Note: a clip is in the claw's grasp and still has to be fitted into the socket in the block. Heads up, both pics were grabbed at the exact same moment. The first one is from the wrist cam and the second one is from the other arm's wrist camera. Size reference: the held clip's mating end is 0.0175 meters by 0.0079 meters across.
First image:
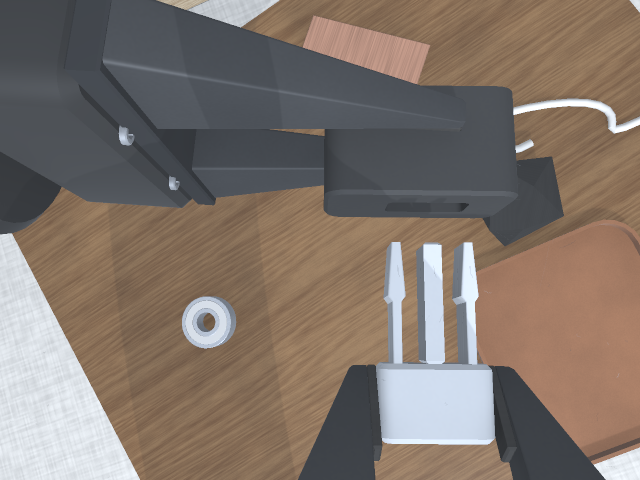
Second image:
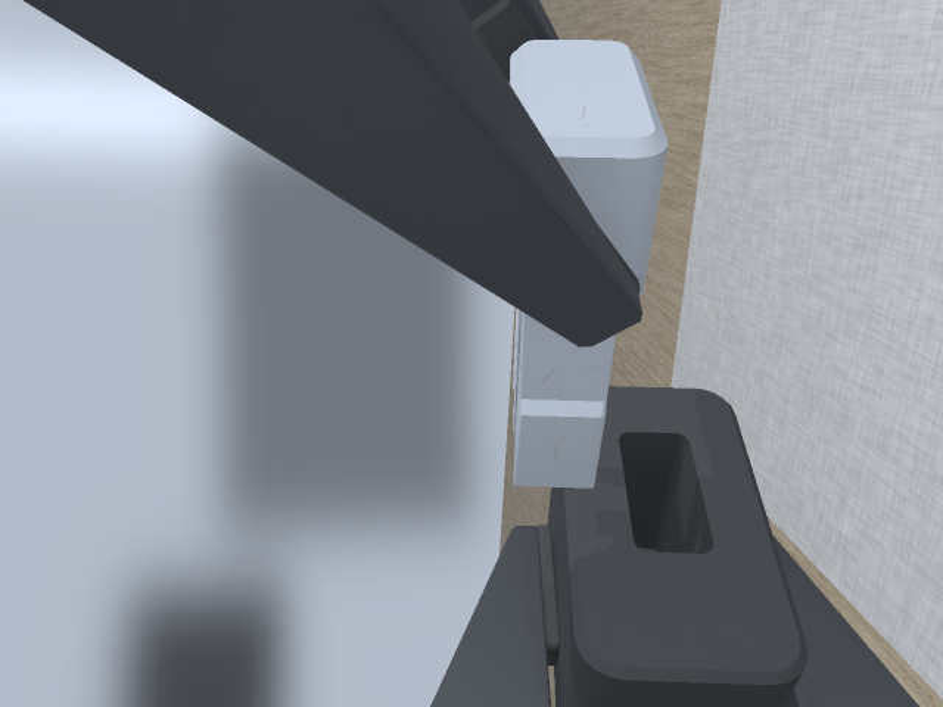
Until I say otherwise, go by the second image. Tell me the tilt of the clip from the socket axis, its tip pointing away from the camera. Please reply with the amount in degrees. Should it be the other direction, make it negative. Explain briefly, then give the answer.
Tip at [550, 430]
30 mm back along its center line: [574, 170]
If it were straight, that would be at [574, 170]
The difference has a component of 0.0 px towards the camera
At about 5.7 px/mm, that's 0.0 / 5.7 = 0.0 mm
Its tail end leans asin(0.0 / 30) = 0° that way
So: 0

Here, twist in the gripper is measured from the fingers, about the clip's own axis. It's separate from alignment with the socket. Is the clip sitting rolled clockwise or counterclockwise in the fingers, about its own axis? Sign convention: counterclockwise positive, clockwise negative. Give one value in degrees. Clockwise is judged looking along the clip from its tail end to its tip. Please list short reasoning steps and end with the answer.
Across its tip, its midline runs from [513, 429] to [588, 431]
Square in the fingers, that would run from [513, 429] to [588, 431]
So it's rolled about 0°
So: 0

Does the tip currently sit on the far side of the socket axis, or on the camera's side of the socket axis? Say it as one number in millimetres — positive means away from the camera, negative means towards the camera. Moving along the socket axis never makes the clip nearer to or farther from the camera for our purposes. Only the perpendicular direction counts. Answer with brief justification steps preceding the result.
The second image: tip at [550, 430], socket at [663, 488]
The first image: tip at [428, 245], socket at [426, 207]
Let g be the gap along the axis, d the offset away from the second image's camera, and s the offset to the right in the second image
s ≈ -13.1 mm
In the second image it looks 3.0 mm out along the axis: 0.68 g + 0.73 d + 0.07 s = 3.0
In the first image it looks 7.7 mm out along the axis: 0.97 g + 0.09 d + 0.22 s = 7.7
Solving: g = 11.4 mm, d = -5.3 mm
So: -5.3

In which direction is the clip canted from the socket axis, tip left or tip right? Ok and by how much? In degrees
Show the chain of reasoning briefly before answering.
Tip at [550, 430]
30 mm back along its center line: [574, 170]
If it were straight, that would be at [574, 170]
The difference has a component of 0.0 px right
At about 12.15 px/mm, that's 0.0 / 12.15 = 0.0 mm
Its tail end leans asin(0.0 / 30) = 0° that way
So: 0°

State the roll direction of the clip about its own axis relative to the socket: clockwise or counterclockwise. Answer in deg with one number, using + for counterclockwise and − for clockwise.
0

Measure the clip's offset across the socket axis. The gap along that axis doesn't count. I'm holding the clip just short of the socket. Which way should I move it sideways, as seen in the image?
Right.

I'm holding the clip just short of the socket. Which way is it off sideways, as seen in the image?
Left.
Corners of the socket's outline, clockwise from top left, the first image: [388, 202], [471, 203], [461, 212], [384, 211]
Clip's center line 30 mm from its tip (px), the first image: [432, 399]
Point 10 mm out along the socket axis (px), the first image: [427, 250]
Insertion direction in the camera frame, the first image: [0.01, -0.98, 0.18]
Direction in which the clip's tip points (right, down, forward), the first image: [0.01, -0.98, 0.18]
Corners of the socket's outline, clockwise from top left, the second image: [617, 431], [687, 433], [716, 554], [635, 551]
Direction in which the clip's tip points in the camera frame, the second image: [0.00, 0.77, 0.63]
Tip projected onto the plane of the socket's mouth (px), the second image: [544, 501]
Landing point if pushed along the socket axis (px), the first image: [426, 191]
